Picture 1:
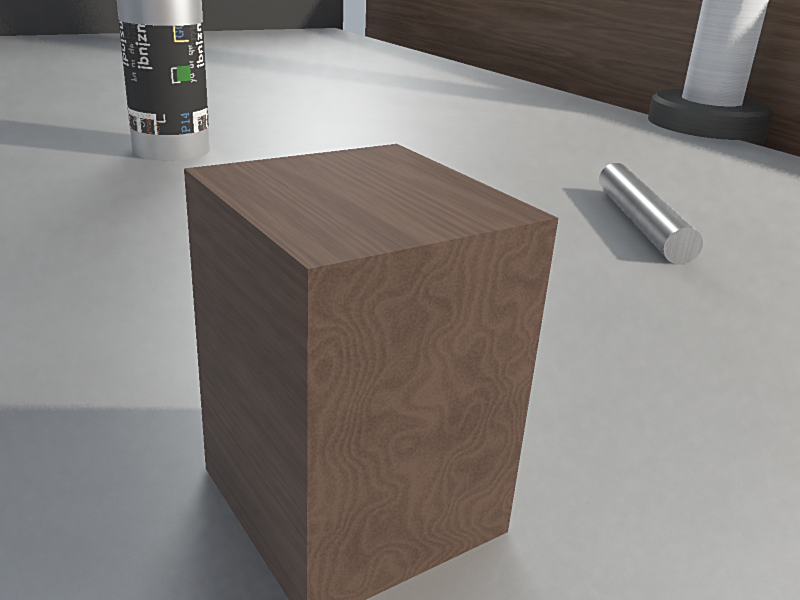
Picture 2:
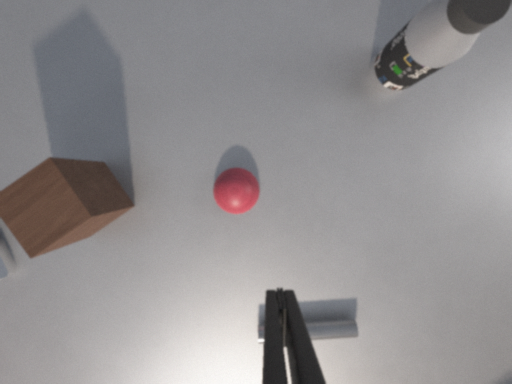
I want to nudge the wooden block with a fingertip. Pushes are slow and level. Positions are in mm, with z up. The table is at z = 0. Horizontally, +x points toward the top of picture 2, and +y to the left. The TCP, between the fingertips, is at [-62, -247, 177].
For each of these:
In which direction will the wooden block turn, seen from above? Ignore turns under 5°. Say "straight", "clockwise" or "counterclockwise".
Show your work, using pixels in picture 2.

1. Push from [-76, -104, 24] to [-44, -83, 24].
Center of mass: [72, 203]
Path: [118, 249] to [95, 217]
The line of the push goes through the center of mass.
That leaves almost no lever to turn it.
Answer: straight
